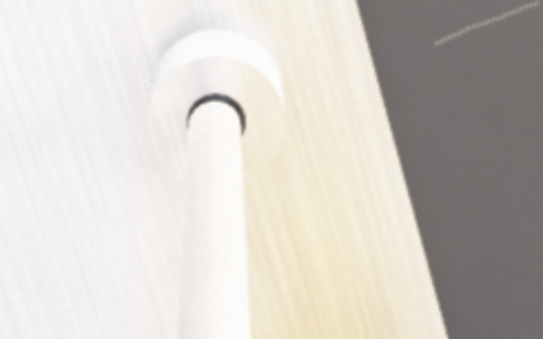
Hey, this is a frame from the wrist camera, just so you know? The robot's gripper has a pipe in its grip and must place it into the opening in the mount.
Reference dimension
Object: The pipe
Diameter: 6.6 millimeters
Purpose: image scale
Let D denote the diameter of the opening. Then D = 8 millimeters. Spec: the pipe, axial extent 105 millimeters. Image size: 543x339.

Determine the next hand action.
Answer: It's lined up and straight, so slide it straight in.
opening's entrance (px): [216, 122]
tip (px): [214, 126]
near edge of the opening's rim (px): [216, 93]
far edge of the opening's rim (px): [216, 150]
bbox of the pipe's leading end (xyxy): [189, 102, 239, 150]
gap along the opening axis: 2 mm
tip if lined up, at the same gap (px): [216, 127]
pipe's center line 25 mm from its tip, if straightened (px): [214, 195]
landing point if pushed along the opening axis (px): [214, 121]
